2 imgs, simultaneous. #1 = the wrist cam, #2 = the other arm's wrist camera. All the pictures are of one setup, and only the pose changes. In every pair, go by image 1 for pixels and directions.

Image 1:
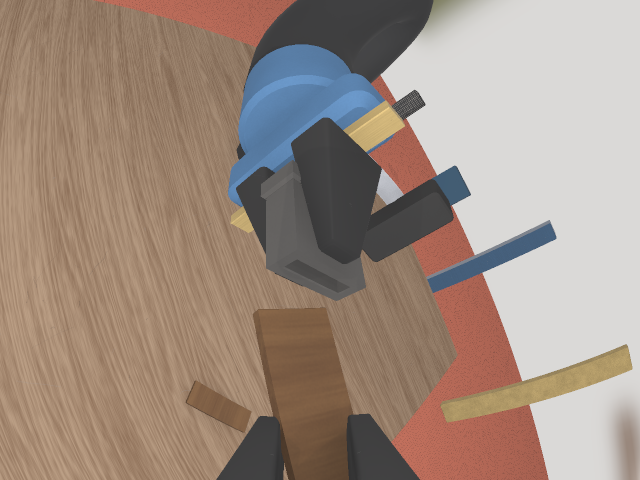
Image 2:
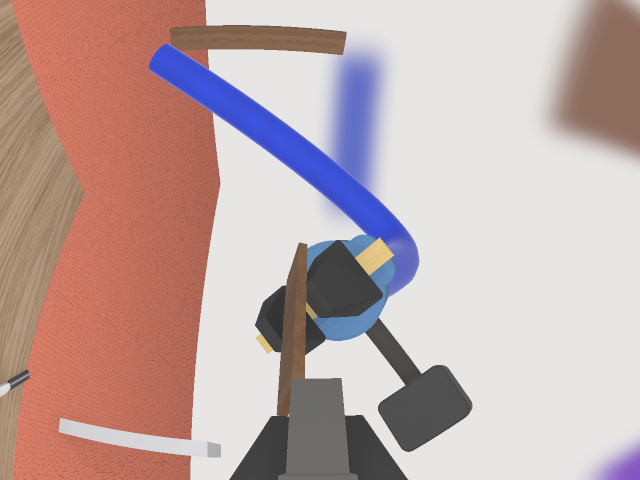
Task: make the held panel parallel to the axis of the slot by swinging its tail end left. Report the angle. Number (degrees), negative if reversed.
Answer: 8
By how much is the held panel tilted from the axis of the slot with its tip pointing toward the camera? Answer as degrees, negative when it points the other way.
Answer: 9
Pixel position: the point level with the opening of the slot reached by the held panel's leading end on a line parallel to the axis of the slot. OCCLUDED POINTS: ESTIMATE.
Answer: [289, 284]
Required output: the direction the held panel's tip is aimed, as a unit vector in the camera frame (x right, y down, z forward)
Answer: [-0.23, -0.87, 0.44]
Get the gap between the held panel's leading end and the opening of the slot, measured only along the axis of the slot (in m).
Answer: 0.0100

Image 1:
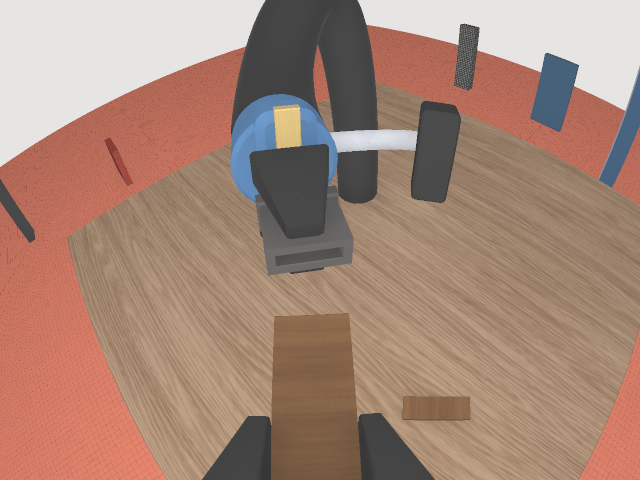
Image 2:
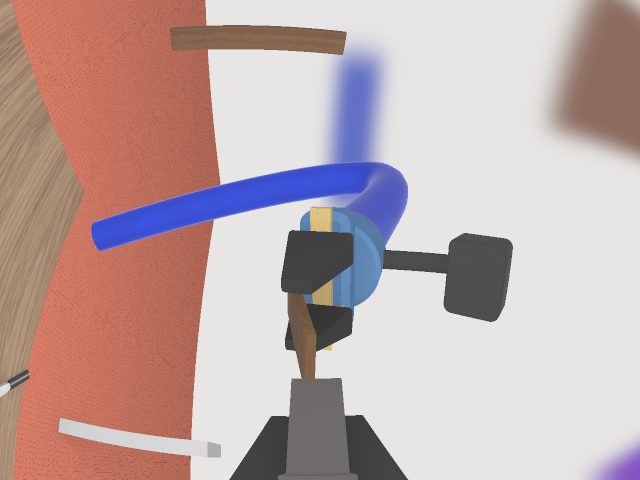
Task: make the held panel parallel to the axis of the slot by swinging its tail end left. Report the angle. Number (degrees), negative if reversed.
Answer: -11
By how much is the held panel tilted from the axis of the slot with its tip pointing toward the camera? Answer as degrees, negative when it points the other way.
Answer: 8
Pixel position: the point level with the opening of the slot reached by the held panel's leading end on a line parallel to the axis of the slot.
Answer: [299, 262]
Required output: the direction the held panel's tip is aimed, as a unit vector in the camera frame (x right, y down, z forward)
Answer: [-0.03, -0.76, 0.65]
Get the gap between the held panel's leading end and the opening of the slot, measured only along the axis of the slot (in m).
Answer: 0.0284

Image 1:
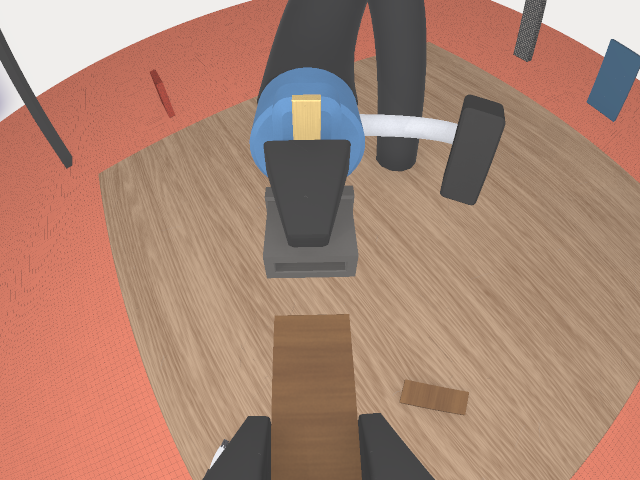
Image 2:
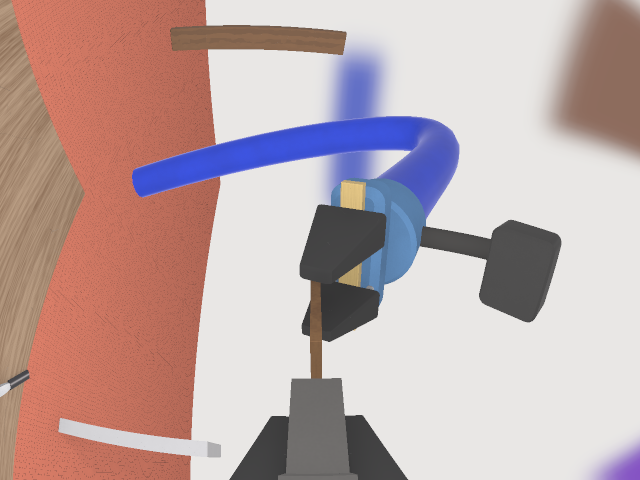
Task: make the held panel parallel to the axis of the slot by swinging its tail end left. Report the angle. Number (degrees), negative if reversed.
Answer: 0
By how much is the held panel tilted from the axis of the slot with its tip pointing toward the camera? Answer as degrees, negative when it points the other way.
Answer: 0
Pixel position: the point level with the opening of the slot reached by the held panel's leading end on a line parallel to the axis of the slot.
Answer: [310, 267]
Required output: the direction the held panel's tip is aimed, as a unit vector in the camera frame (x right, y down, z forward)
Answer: [-0.03, -0.76, 0.65]
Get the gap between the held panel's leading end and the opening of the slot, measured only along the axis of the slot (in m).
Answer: 0.0220

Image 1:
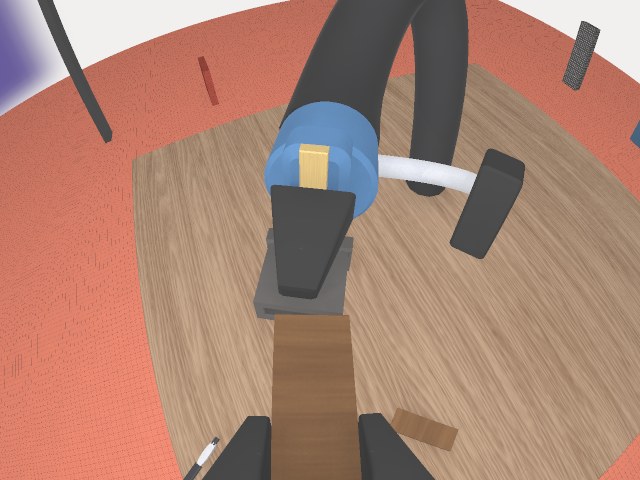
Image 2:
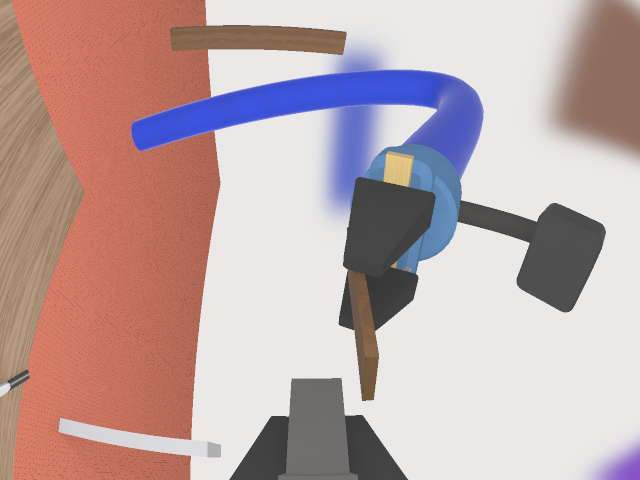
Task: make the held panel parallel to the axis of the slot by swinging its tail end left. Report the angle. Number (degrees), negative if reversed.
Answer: 9
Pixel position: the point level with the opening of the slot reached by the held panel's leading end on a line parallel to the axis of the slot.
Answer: [315, 296]
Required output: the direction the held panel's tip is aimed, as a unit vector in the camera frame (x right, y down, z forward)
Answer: [-0.03, -0.76, 0.65]
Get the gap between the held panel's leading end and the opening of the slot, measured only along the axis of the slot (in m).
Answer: 0.0087

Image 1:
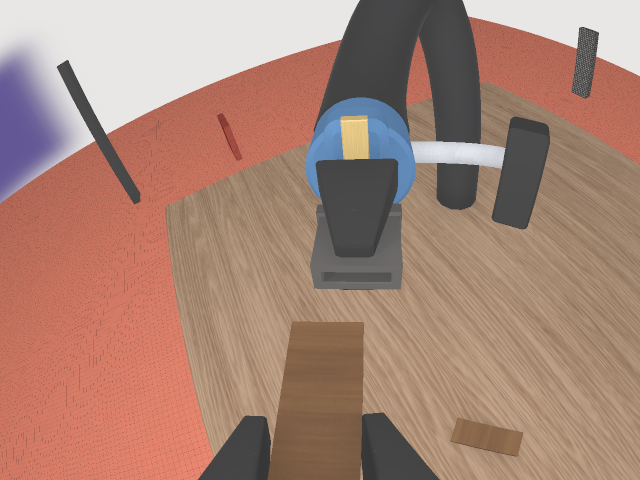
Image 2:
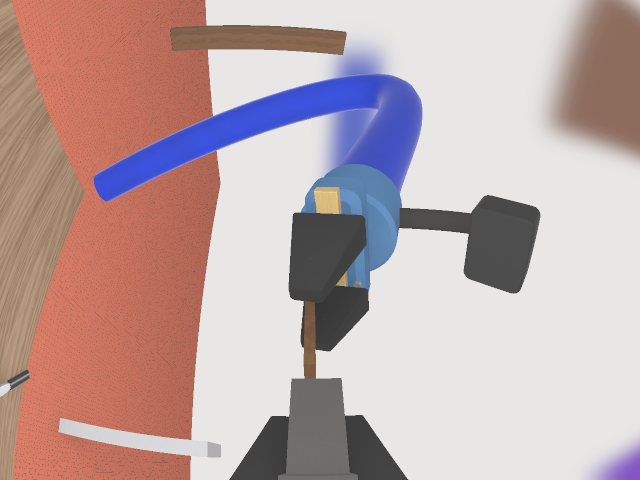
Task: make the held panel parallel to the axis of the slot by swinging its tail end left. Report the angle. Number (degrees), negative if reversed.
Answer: 2
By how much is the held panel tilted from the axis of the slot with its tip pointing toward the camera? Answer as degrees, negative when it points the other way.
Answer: 0
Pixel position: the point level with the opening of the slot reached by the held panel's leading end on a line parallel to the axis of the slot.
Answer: [333, 281]
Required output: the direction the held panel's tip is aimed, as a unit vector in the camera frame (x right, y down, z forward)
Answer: [0.08, -0.67, 0.74]
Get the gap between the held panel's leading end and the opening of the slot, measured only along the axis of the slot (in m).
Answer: 0.0213
